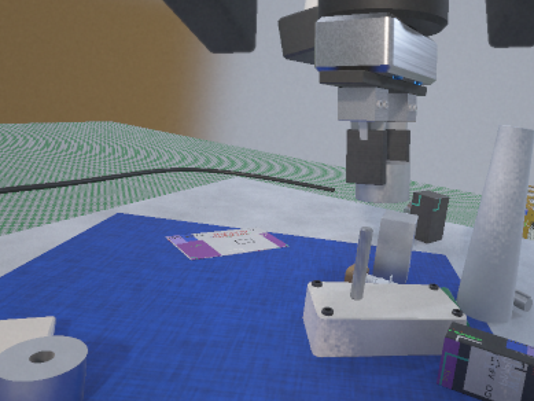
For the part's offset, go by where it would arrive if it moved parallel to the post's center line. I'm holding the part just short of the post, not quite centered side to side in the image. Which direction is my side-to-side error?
Rightward.
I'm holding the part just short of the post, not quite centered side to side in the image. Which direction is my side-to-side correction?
Leftward.
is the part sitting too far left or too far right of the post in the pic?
too far right
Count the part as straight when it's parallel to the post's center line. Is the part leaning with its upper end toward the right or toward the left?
Its upper end is leaning toward the left.
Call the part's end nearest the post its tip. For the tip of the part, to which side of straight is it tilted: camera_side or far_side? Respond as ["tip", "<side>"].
["tip", "camera_side"]
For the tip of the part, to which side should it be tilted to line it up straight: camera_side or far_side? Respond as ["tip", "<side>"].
["tip", "far_side"]
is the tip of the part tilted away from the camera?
no
